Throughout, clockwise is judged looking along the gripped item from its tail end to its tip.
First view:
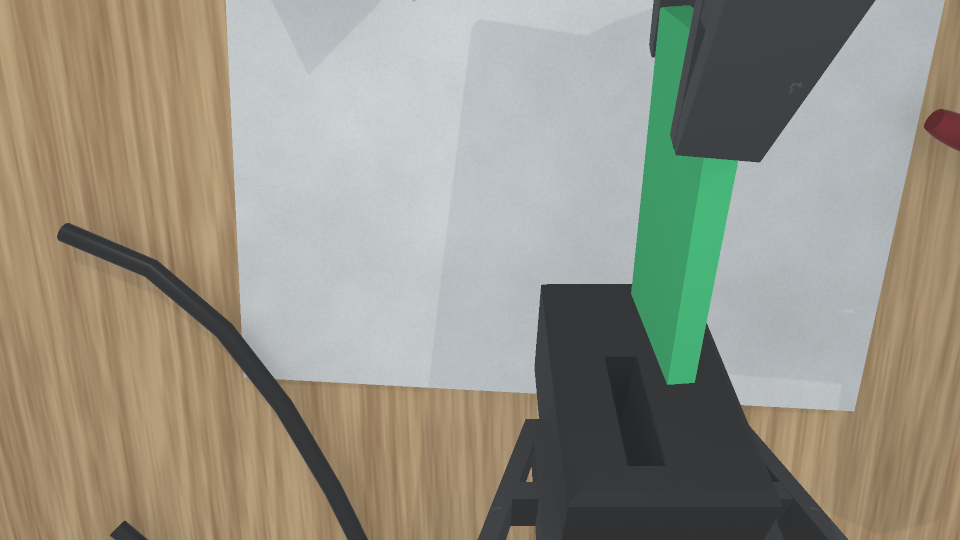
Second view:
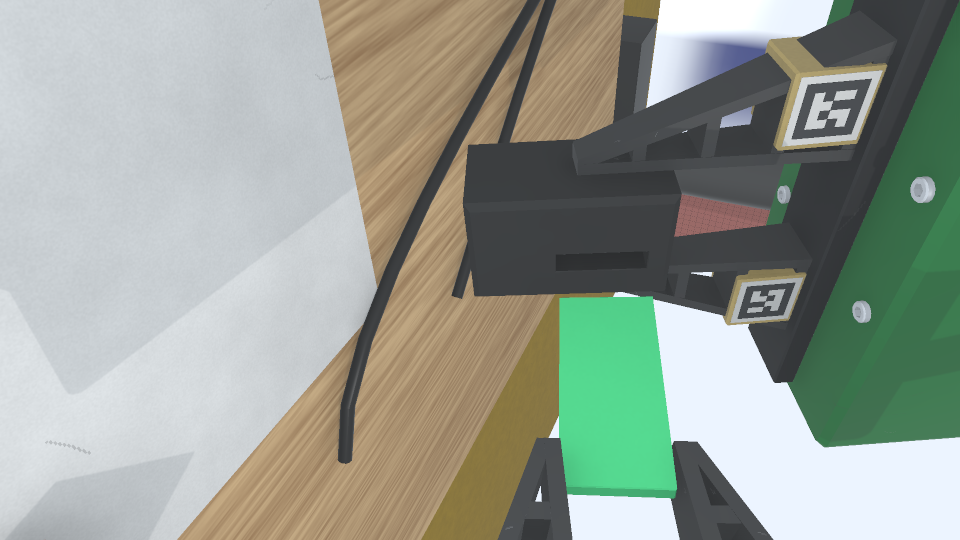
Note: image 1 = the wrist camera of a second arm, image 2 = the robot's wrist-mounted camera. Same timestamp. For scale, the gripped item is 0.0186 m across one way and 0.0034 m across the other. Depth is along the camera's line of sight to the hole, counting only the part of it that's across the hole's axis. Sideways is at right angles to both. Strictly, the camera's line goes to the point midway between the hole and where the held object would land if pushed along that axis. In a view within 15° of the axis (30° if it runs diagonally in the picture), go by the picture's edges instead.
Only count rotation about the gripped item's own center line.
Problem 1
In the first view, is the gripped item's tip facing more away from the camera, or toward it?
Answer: away
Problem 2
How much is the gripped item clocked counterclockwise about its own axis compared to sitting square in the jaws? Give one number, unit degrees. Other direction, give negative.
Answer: 9
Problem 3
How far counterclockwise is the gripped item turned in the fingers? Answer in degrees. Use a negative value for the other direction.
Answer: 9
